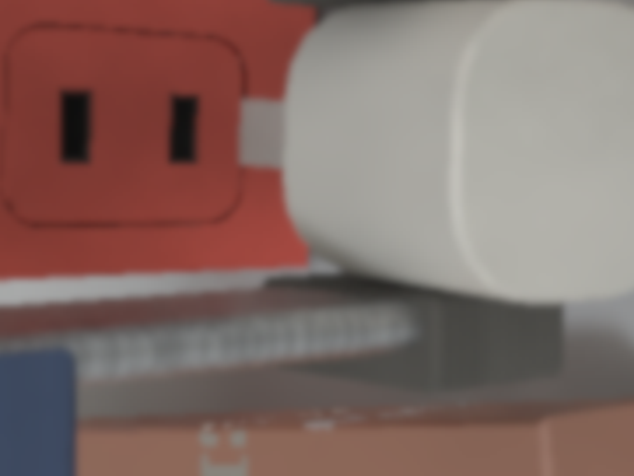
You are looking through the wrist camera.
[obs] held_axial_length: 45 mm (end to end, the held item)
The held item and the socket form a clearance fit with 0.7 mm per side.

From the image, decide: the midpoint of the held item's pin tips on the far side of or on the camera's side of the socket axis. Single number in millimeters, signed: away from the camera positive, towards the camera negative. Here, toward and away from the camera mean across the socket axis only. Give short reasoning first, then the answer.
Tip at (305, 132), socket at (131, 127)
Gap along the axis ≈ 36.9 mm
Pushed straight in, it lands at (129, 128)
Its miss has a component of 2.0 px towards the camera
Scale that way ≈ 8.49 px/mm
Offset = 2.0 / 8.49 = 0.2 mm
Answer: -0.2
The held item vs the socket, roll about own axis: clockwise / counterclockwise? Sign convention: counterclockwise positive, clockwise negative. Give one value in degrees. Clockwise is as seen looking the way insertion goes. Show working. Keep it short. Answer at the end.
Across its tip, its midline runs from (305, 163) to (306, 101)
Matched to the socket, that would run from (304, 163) to (306, 101)
So it's rolled about 1° counterclockwise
Answer: 1
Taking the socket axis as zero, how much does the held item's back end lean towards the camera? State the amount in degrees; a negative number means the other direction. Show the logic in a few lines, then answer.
Tip at (305, 132)
30 mm back along its center line: (479, 143)
If it were straight, that would be at (492, 137)
The difference has a component of 13.2 px towards the camera
At about 9.14 px/mm, that's 13.2 / 9.14 = 1.4 mm
Its back end leans asin(1.4 / 30) = 3° that way, so its tip points away from the camera
Answer: 3
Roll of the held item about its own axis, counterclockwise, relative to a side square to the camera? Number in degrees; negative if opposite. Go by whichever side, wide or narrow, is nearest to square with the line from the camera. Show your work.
Across its tip, its midline runs from (305, 163) to (306, 101)
Square to the camera, that would run from (303, 163) to (307, 101)
So it's rolled about 2° counterclockwise
Answer: 2
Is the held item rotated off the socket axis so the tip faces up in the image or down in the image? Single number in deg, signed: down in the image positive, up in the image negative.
-1
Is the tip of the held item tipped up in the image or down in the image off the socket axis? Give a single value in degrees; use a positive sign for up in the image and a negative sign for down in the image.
1
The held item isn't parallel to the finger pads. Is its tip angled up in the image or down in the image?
up
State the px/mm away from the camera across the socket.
8.5
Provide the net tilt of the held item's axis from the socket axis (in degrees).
3°
